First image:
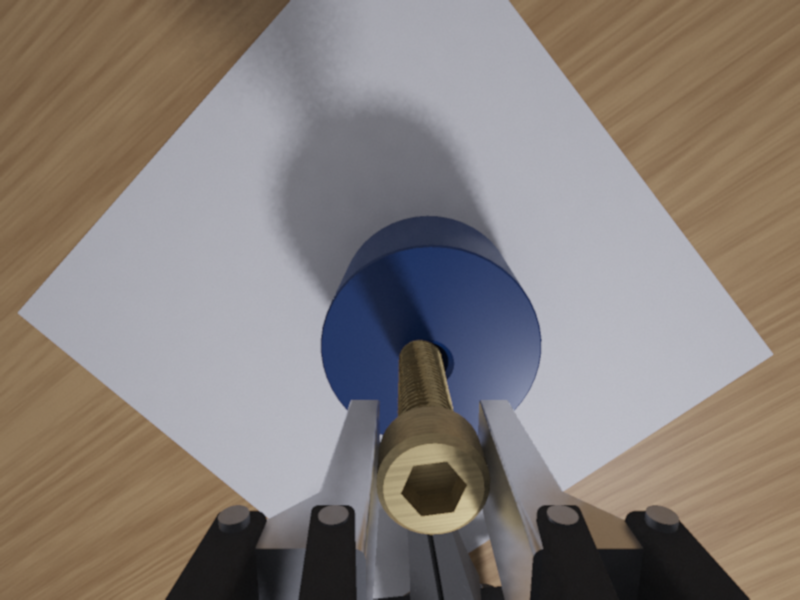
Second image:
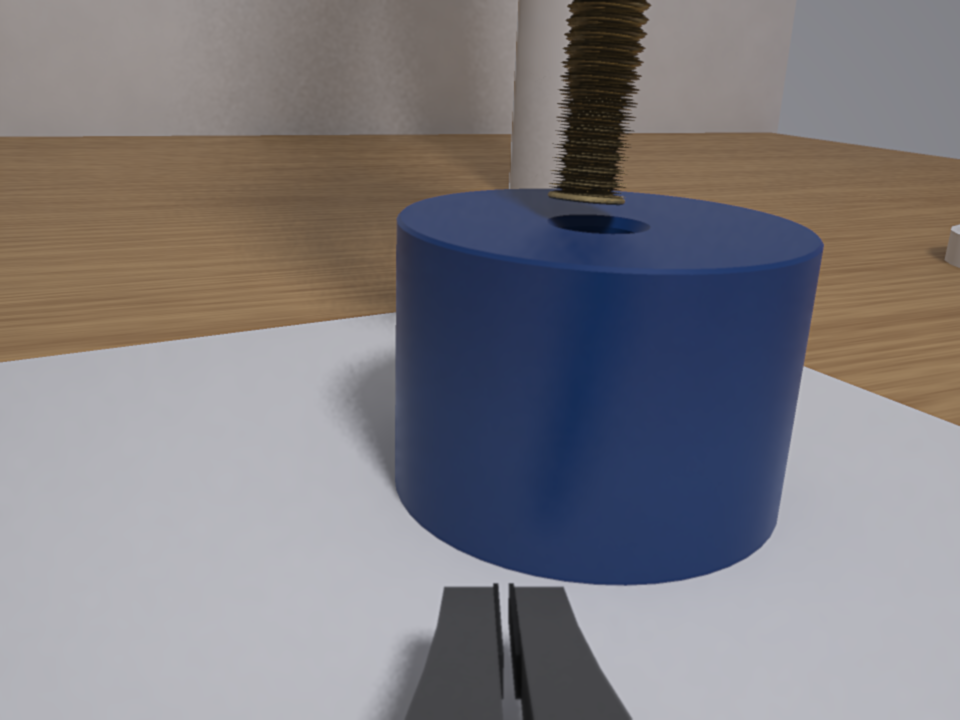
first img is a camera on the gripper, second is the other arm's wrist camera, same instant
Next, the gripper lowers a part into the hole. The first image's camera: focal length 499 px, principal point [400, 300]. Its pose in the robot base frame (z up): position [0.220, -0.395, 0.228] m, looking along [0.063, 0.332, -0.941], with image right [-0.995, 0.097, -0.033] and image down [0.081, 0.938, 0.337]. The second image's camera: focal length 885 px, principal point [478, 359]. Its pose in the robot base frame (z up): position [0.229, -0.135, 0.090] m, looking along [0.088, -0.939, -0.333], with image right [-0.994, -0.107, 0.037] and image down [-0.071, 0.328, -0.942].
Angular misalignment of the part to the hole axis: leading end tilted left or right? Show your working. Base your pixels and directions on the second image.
Leading end at [585, 201]
30 mm back along its center line: [604, 42]
If it were straight, that would be at [598, 41]
The difference has a component of 6.4 px right
At about 5.31 px/mm, that's 6.4 / 5.31 = 1.2 mm
Its tail end leans asin(1.2 / 30) = 2° that way, so its leading end points left
So: left
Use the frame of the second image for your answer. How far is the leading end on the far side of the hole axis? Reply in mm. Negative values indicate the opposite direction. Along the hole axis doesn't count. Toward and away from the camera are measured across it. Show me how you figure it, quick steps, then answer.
The second image: leading end at [585, 201], hole at [598, 223]
The first image: leading end at [419, 359], hole at [427, 364]
Let g be the gap along the axis, d the offset away from the second image's camera, and s the offset to the right in the second image
s ≈ -2.8 mm
In the second image it looks 4.3 mm out along the axis: 0.98 g + 0.18 d = 4.3
In the first image it looks -1.7 mm out along the axis: 0.45 g - 0.89 d - 0.01 s = -1.7
Solving: g = 3.7 mm, d = 3.8 mm
So: 3.8
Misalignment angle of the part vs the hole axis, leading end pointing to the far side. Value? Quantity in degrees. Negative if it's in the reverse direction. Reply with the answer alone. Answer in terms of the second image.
-6
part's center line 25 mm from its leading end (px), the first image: [422, 386]
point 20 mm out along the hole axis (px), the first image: [428, 390]
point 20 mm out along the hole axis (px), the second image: [607, 118]
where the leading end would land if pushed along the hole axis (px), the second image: [584, 219]
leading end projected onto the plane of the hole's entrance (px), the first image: [419, 355]
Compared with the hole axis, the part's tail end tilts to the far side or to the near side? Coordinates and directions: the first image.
near side
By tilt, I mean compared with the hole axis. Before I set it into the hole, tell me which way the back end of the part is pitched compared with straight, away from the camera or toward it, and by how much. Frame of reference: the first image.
Toward the camera by 6°
